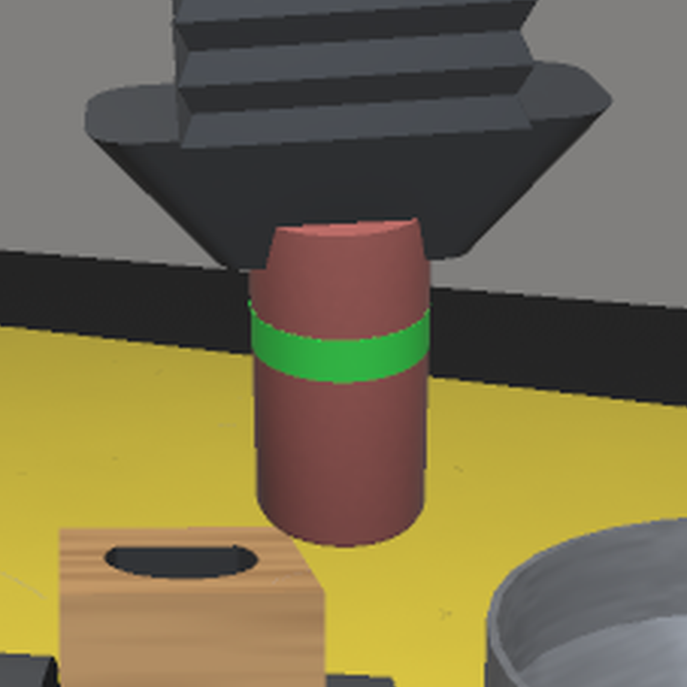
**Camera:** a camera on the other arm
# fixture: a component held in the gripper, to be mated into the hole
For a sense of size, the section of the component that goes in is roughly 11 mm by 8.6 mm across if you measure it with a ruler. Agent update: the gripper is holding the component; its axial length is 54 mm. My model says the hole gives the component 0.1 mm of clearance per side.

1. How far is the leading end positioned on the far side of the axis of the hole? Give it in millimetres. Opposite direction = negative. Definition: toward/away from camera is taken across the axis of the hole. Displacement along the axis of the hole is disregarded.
-7
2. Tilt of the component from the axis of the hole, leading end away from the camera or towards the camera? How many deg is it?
Away, 20 degrees
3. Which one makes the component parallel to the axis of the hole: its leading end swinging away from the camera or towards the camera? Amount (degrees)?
Towards, 20 degrees
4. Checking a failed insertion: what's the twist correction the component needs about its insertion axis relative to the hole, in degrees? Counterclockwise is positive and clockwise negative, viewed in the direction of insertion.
4°
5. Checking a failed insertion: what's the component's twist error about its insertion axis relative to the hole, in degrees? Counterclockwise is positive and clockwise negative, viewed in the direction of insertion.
-4°
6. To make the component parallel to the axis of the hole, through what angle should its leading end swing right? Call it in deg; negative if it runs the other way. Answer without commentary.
-1
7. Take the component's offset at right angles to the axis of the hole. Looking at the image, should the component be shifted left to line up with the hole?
Yes
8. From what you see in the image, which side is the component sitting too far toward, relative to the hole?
The right
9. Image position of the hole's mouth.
[180, 557]
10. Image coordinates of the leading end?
[339, 501]
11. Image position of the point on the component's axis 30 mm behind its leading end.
[338, 63]
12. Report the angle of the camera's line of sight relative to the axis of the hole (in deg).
75 degrees
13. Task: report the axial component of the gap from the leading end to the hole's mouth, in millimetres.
6 mm
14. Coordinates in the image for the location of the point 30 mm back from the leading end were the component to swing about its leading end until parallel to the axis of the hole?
[342, 45]
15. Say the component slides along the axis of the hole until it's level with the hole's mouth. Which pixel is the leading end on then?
[339, 590]
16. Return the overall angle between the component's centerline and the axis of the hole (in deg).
20 degrees
